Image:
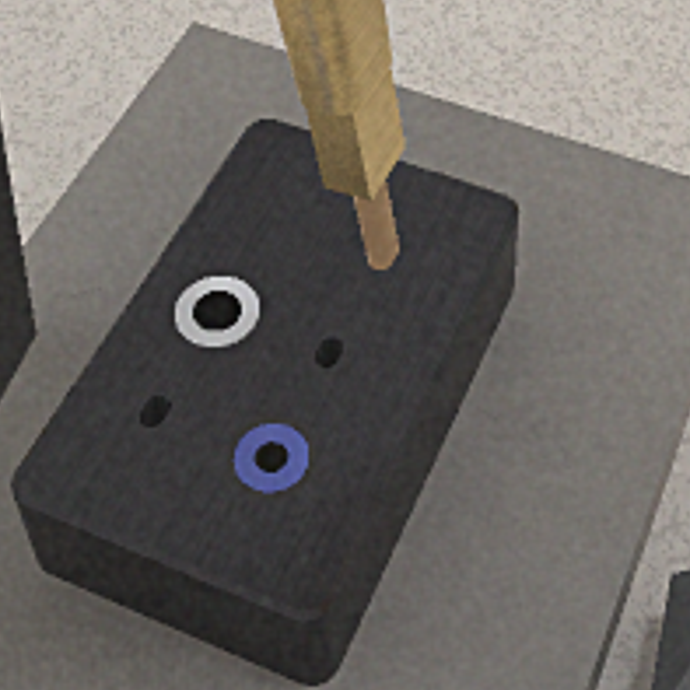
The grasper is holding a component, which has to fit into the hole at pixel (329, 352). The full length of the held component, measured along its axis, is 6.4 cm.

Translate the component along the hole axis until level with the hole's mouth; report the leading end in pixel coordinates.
(387, 379)
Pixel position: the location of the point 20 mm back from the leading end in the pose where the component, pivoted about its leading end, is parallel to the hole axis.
(380, 132)
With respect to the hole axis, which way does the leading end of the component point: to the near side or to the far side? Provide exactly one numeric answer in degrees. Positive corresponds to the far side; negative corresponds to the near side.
-3
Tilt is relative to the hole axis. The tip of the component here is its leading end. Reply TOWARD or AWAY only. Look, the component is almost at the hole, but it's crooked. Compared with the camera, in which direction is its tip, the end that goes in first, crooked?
TOWARD
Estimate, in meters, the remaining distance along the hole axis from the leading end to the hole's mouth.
0.024 m
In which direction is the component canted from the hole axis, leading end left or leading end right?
right
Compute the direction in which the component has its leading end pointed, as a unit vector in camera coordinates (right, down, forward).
[0.12, 0.75, 0.65]
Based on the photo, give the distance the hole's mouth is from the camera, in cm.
19.3 cm
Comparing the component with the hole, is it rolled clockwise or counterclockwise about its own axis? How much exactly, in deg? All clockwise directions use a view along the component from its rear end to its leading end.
Hard to tell from this view: somewhere between 26 degrees clockwise and 3 degrees counterclockwise. A closer look or another angle would help.
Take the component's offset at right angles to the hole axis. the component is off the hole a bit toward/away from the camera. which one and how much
toward, 4 mm
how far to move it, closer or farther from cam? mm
farther, 4 mm
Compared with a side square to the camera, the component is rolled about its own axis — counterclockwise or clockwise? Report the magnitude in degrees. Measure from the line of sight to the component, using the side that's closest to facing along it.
Hard to tell from this view: somewhere between 59 degrees clockwise and 30 degrees clockwise. I'd look again from closer, or from another side.
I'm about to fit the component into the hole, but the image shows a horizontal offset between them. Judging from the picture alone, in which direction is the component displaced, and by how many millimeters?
Right, 7 mm.
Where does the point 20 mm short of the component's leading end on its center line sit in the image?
(356, 126)
